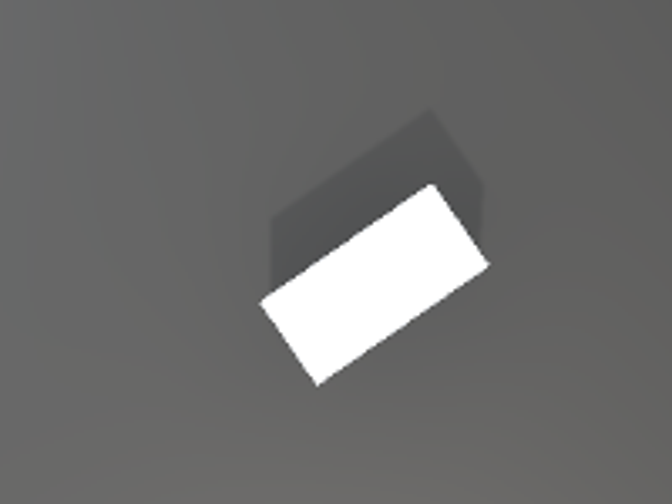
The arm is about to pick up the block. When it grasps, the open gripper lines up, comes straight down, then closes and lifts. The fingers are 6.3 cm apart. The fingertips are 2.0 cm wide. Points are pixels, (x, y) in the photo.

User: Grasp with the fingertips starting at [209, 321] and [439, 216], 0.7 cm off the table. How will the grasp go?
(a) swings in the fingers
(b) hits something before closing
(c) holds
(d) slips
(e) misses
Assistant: b
